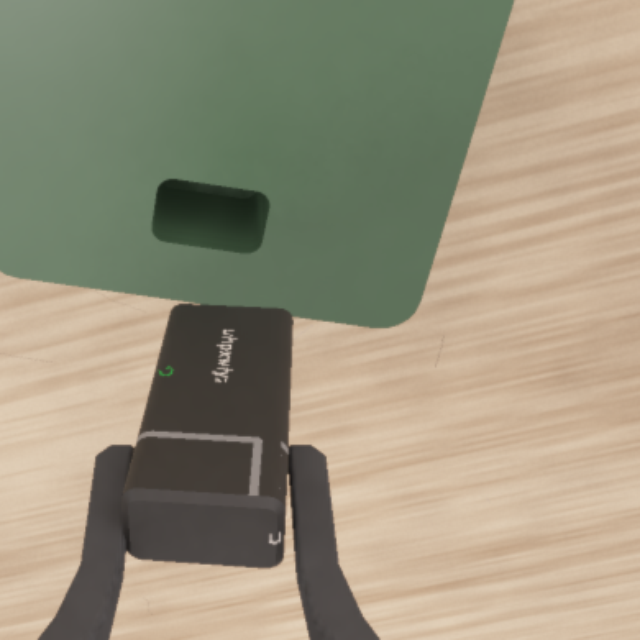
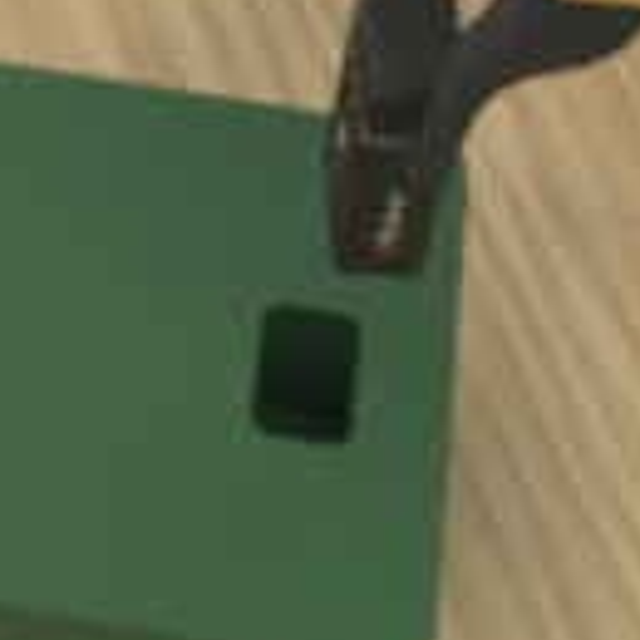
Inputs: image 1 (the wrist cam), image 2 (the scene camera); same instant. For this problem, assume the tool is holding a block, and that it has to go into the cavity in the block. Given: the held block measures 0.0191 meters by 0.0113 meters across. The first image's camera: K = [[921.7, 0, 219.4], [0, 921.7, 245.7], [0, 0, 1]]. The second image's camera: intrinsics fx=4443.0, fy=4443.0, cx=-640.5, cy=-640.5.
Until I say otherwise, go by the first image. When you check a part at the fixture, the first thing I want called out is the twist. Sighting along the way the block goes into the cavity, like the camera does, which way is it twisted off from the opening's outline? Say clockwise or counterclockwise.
counterclockwise
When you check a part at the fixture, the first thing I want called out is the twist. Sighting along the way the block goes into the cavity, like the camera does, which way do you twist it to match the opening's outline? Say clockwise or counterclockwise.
clockwise
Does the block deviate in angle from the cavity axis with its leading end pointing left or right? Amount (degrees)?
5° right
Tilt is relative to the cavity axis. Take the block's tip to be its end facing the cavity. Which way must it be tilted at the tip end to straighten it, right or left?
left
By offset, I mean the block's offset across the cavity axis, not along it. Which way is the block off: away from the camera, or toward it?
away
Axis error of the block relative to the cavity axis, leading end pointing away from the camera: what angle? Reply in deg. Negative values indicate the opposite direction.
0
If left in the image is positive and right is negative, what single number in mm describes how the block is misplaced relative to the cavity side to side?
-3.6 mm
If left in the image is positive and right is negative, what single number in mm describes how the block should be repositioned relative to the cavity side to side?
+3.6 mm
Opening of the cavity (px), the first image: [210, 217]
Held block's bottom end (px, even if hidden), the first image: [231, 333]
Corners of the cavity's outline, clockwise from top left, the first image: [158, 176], [272, 193], [259, 255], [149, 240]
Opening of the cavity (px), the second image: [306, 374]
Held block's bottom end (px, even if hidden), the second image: [372, 213]
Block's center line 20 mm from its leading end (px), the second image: [391, 128]
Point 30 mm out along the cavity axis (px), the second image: [329, 236]
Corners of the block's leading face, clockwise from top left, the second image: [328, 152], [404, 155], [416, 274], [339, 272]
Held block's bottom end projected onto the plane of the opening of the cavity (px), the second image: [347, 351]
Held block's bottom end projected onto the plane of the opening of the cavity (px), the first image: [229, 244]
